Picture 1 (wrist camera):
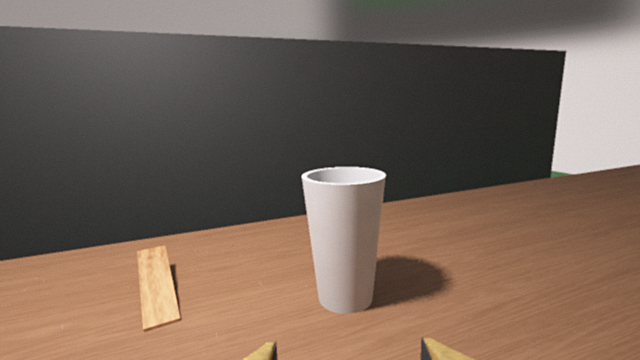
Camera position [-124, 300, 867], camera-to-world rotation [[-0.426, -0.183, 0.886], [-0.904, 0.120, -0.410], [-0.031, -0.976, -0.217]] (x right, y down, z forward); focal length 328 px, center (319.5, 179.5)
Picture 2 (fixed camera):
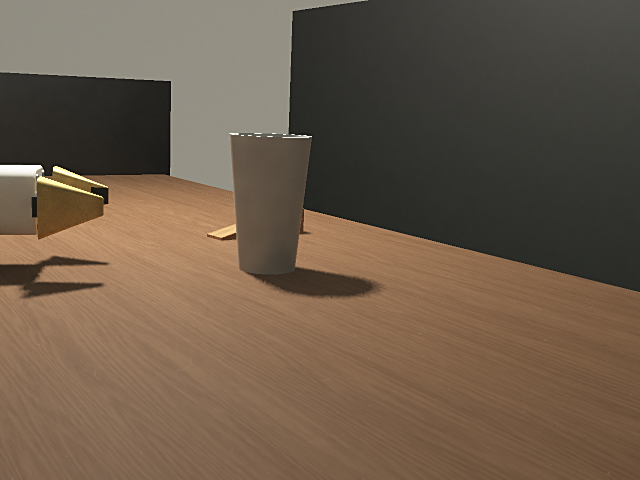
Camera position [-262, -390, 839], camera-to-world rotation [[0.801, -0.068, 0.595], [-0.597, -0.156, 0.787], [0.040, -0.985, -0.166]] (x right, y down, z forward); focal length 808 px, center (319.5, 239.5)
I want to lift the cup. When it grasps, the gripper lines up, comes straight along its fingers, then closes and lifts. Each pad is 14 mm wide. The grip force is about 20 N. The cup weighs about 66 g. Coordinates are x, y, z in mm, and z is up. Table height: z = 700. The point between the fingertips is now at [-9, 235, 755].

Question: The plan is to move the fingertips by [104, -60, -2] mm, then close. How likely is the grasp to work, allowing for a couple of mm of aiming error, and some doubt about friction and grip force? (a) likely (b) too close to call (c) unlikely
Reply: b

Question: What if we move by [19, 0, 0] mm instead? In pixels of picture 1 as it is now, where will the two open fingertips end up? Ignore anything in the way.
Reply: [265, 330] and [395, 326]
